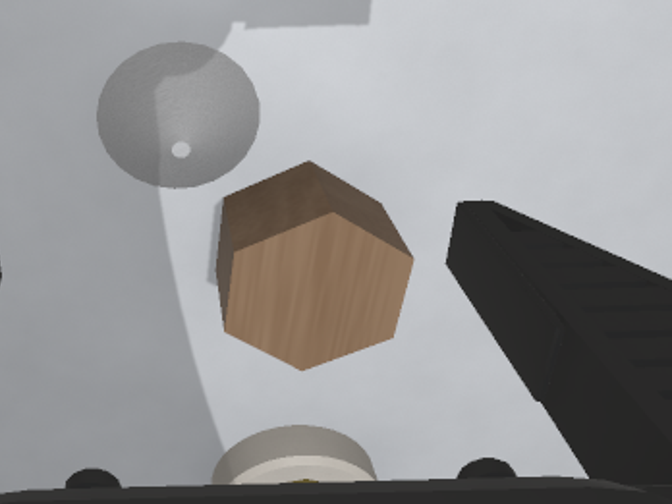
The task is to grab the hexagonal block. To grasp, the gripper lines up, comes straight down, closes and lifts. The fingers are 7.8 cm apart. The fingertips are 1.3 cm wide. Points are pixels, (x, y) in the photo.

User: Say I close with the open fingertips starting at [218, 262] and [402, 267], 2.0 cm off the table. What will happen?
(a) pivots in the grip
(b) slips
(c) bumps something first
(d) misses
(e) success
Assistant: e
